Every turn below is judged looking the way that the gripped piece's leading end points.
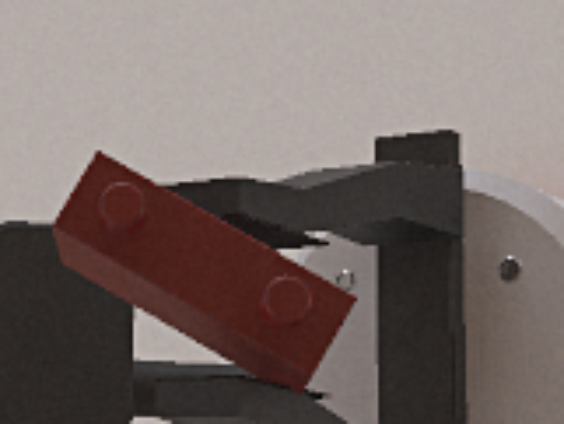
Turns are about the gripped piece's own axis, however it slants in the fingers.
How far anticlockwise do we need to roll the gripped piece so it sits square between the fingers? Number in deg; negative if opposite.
-29.3
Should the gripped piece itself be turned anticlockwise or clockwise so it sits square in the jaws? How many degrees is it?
29.3° clockwise
